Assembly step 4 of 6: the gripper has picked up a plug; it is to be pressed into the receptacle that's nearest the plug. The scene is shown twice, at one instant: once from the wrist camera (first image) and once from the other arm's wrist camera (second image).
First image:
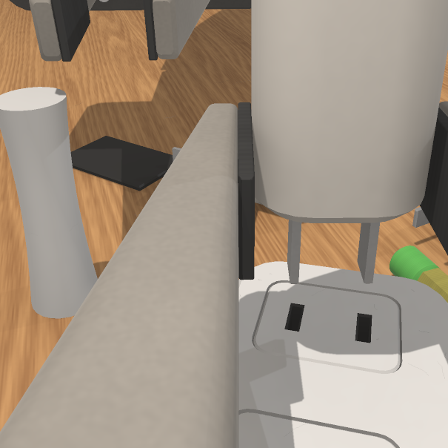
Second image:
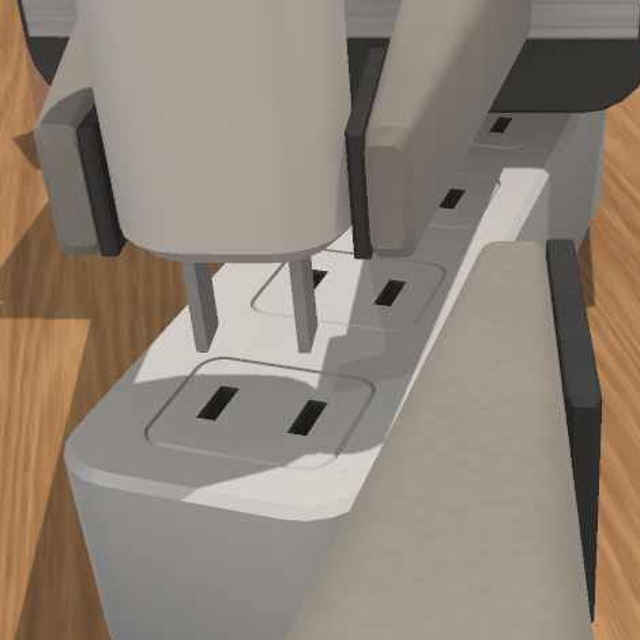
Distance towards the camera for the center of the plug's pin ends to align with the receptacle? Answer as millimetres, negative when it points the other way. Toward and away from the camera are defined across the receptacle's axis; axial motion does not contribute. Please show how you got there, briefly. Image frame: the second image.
The second image: leading end at (258, 340), receptacle at (262, 410)
The first image: leading end at (328, 273), receptacle at (328, 322)
Let g be the gap along the axis, d the offset away from the second image's camera, and s the offset to the right in the second image
s ≈ 0.6 mm
In the second image it looks 8.7 mm out along the axis: 0.82 g + 0.58 d = 8.7
In the first image it looks 8.2 mm out along the axis: 0.75 g - 0.6 d - 0.29 s = 8.2
Solving: g = 10.9 mm, d = -0.4 mm
=> -0.4

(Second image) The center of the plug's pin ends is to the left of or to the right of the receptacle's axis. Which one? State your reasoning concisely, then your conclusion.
Leading end at (258, 340), receptacle at (262, 410)
Gap along the axis ≈ 10.9 mm
Pushed straight in, it lands at (267, 411)
Its miss has a component of 5.0 px to the right
Scale that way ≈ 7.77 px/mm
Offset = 5.0 / 7.77 = 0.6 mm
=> right

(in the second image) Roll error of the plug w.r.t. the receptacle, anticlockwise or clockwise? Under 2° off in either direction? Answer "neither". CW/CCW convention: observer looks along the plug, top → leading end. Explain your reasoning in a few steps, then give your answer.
Across its leading end, its midline runs from (202, 340) to (314, 341)
Matched to the receptacle, that would run from (206, 333) to (311, 348)
So it's rolled about 14° anticlockwise
=> anticlockwise

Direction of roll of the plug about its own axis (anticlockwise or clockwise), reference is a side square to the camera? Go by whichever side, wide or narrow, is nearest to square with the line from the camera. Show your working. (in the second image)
Across its leading end, its midline runs from (202, 340) to (314, 341)
Square to the camera, that would run from (200, 347) to (314, 333)
So it's rolled about 14° clockwise
=> clockwise
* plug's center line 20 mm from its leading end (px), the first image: (336, 173)
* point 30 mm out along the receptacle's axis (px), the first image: (340, 178)
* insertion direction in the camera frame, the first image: [0.01, 0.89, 0.46]
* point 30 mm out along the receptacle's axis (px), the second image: (234, 202)
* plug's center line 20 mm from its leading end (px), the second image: (239, 195)
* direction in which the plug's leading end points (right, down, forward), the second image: [0.01, 0.82, 0.58]
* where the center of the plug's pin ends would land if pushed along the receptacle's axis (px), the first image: (324, 321)

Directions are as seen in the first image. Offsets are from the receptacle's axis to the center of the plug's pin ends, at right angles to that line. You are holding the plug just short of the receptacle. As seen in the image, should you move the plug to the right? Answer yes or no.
Yes

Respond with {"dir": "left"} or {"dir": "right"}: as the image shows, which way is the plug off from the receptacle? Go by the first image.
{"dir": "left"}
